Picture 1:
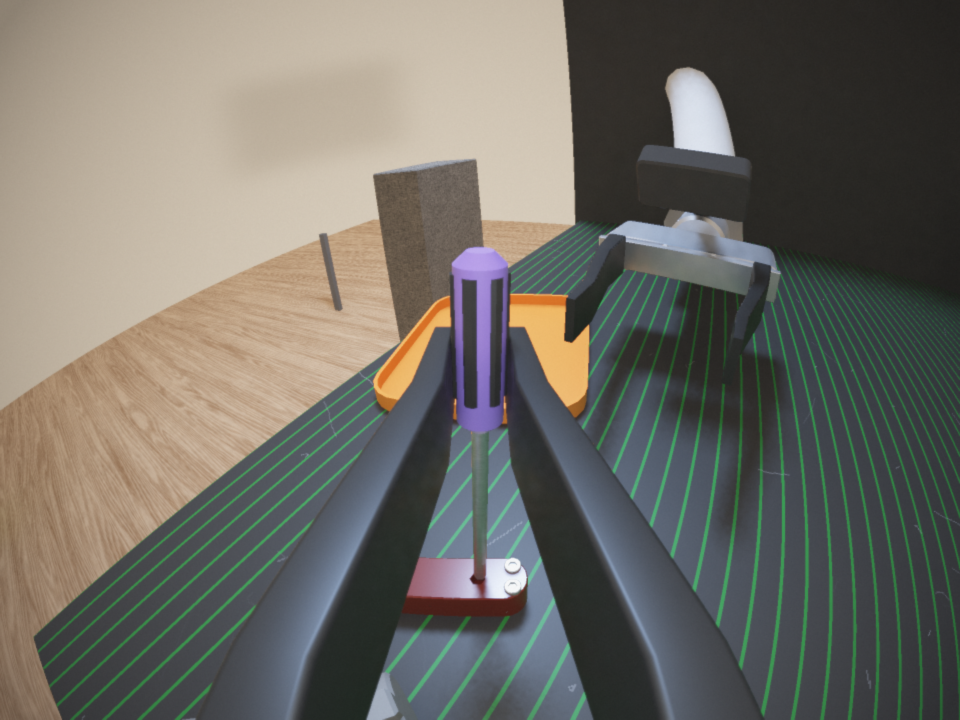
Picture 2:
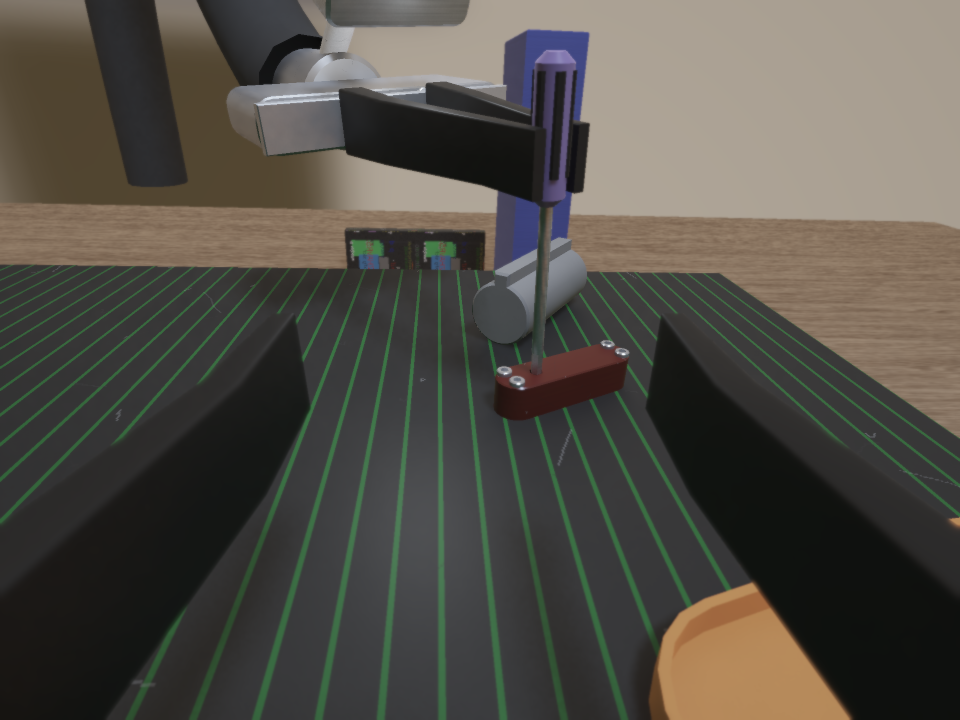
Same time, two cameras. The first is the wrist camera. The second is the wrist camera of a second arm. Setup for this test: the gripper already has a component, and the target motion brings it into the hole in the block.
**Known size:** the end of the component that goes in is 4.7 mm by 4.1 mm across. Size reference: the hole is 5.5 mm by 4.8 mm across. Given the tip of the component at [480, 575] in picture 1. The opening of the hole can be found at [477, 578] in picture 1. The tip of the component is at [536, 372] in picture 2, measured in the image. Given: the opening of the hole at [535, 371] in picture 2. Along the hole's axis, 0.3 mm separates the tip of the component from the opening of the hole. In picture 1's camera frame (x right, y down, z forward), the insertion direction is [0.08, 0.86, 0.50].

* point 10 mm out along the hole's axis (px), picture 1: [474, 564]
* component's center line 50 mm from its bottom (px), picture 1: [480, 480]
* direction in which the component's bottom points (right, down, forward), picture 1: [0.00, 0.89, 0.46]
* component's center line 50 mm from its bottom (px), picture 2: [543, 258]
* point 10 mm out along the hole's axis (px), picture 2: [538, 349]
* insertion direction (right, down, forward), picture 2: [-0.03, 0.89, 0.45]
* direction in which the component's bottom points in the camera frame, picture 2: [0.01, 0.85, 0.53]
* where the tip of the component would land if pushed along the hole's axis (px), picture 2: [536, 373]
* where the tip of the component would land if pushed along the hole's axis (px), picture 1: [480, 575]
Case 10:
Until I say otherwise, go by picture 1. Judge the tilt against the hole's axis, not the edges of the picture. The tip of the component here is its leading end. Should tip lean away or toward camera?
away
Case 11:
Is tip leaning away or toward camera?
toward
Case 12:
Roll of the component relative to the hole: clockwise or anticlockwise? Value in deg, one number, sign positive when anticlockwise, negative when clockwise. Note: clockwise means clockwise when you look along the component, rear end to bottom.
2.9
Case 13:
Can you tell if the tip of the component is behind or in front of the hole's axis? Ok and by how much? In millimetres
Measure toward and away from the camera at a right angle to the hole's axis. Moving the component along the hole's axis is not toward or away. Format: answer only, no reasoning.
behind, 1 mm
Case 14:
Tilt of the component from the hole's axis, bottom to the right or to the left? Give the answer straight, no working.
left
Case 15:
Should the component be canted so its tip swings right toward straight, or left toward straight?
Right
